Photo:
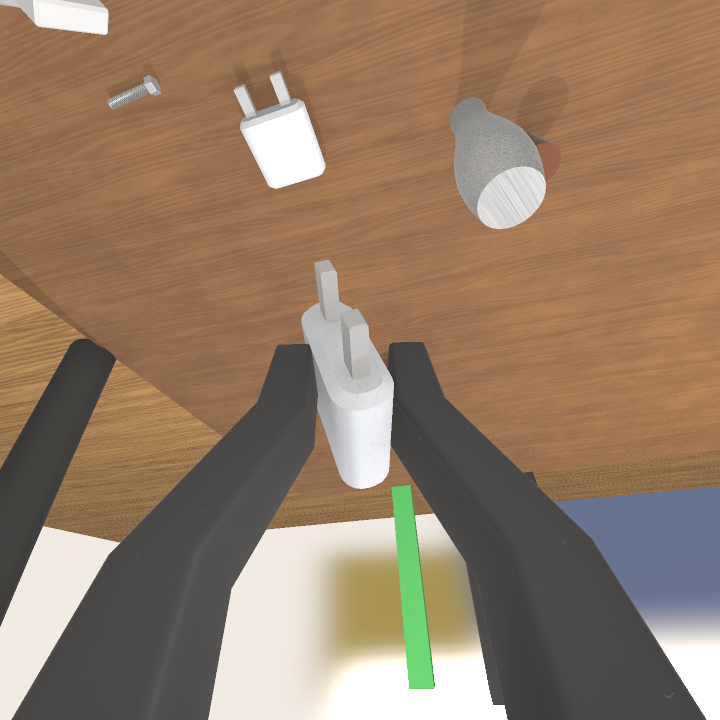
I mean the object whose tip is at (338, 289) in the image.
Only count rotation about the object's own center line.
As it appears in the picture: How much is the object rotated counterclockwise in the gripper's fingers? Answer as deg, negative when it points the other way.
17.6

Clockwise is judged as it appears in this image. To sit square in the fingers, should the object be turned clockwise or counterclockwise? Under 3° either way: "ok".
clockwise
